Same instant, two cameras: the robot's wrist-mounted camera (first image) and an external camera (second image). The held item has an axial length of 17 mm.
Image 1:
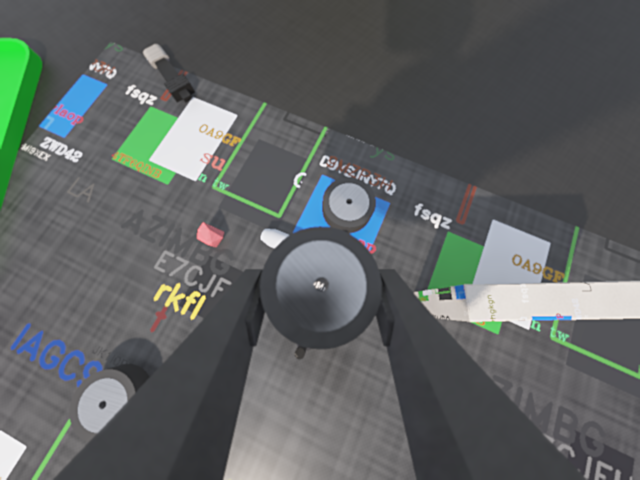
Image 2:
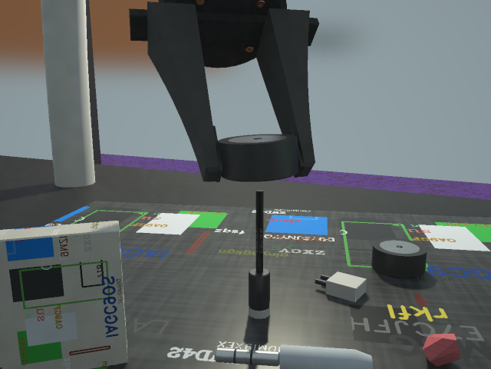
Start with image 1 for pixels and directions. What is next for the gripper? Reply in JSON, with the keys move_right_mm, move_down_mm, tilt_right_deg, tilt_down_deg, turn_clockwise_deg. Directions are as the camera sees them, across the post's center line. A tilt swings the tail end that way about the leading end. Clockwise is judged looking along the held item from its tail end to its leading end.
{"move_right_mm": -7.6, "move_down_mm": 24.5, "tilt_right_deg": -3, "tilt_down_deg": 0, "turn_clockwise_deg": 0}
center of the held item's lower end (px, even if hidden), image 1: (318, 288)
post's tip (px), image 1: (299, 353)
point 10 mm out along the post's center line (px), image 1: (297, 358)
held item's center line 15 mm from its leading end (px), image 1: (321, 284)
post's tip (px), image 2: (259, 190)
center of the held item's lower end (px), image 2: (259, 173)
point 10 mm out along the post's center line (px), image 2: (259, 172)
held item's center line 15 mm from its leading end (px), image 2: (257, 142)
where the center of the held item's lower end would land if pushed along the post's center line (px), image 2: (259, 202)
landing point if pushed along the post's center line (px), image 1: (319, 290)
